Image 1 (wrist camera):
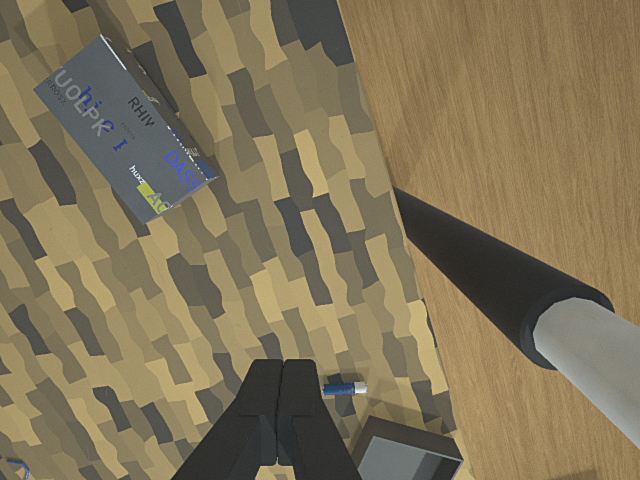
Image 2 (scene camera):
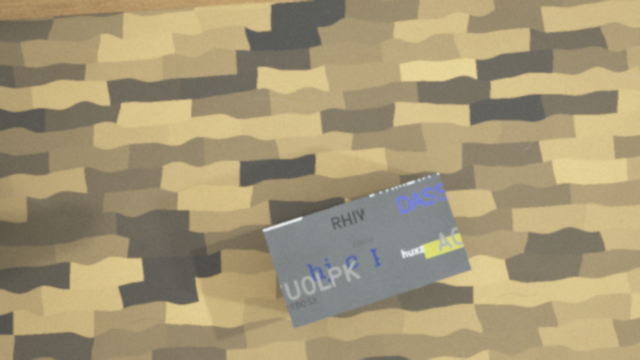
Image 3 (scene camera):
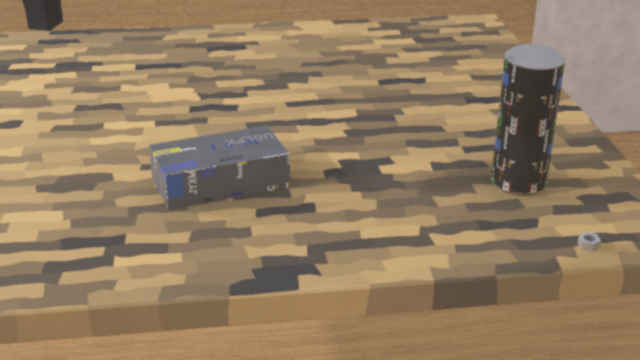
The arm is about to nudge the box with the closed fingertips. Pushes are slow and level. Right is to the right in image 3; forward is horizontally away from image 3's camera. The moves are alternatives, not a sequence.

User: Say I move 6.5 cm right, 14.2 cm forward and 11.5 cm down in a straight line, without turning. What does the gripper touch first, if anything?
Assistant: Nothing

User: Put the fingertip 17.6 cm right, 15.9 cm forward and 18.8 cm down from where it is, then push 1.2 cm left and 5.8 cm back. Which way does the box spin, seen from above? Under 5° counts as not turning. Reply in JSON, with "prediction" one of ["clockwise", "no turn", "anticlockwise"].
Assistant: {"prediction": "clockwise"}

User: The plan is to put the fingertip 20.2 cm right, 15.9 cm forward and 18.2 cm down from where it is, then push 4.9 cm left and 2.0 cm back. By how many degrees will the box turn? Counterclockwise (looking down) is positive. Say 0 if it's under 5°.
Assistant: 0

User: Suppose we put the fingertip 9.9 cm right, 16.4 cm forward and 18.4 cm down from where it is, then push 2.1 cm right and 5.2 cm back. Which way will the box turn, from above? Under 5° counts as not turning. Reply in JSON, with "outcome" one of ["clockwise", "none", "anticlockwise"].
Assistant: {"outcome": "clockwise"}

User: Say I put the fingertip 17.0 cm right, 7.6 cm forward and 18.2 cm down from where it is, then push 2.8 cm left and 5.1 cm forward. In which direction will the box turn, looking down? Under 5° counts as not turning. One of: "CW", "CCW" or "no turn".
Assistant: CCW

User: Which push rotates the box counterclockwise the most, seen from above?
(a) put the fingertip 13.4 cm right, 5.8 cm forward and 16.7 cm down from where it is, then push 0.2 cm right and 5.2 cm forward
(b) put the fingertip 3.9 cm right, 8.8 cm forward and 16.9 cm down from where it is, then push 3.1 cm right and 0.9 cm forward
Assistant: (a)
